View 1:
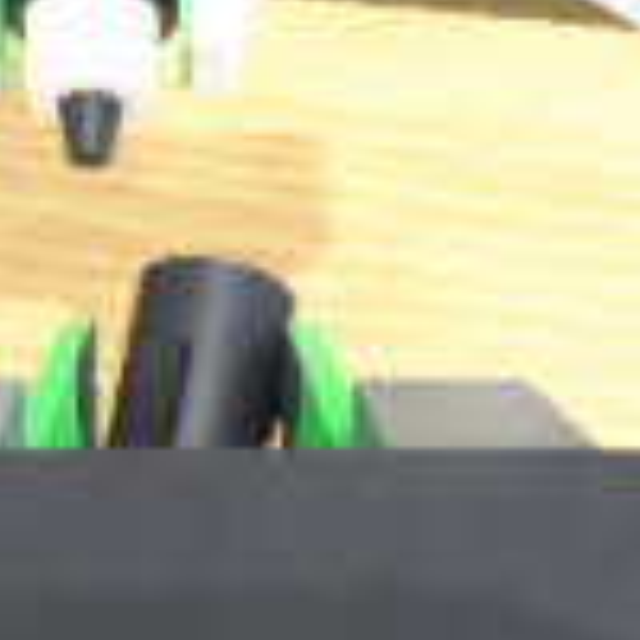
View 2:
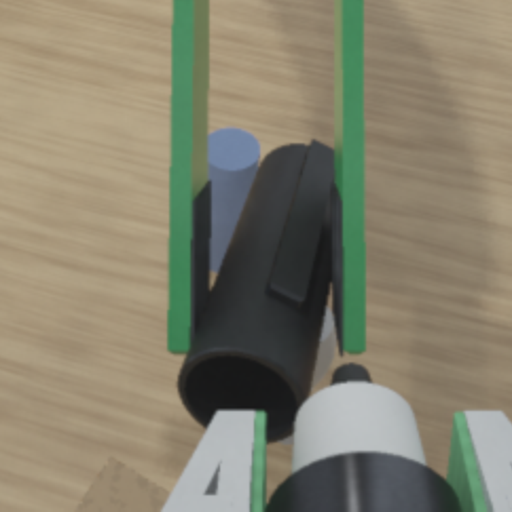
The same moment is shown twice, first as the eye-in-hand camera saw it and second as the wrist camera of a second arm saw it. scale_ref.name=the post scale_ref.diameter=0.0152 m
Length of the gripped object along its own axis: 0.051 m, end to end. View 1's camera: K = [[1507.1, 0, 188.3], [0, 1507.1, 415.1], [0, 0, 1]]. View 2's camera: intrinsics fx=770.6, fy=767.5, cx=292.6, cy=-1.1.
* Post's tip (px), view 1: [89, 161]
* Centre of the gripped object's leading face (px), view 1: [219, 287]
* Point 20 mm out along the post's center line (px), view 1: [85, 334]
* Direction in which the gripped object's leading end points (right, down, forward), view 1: [0.18, -0.95, 0.26]
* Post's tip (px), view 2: [350, 376]
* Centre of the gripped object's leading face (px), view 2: [240, 399]
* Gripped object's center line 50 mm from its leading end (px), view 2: [302, 185]
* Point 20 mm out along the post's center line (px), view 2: [341, 262]
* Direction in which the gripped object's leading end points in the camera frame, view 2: [-0.18, 0.39, -0.90]
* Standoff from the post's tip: 9.3 mm
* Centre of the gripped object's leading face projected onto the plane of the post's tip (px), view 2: [236, 460]
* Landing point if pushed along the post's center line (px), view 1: [218, 214]

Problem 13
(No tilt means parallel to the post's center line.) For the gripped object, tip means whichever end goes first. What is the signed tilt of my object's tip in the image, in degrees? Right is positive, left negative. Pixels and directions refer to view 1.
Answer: 11°

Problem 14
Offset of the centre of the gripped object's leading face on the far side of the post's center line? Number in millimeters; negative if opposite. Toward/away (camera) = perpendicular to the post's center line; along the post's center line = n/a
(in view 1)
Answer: +14.6

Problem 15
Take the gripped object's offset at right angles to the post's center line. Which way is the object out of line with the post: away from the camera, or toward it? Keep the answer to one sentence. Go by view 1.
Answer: It is out of line away from the camera.

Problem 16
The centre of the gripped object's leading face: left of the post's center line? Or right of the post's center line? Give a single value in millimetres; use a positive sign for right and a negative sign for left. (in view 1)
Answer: +14.9

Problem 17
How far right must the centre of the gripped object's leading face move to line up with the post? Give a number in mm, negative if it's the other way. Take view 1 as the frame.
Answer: -14.9

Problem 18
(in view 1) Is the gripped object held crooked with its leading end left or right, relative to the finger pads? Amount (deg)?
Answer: Right, 11 degrees
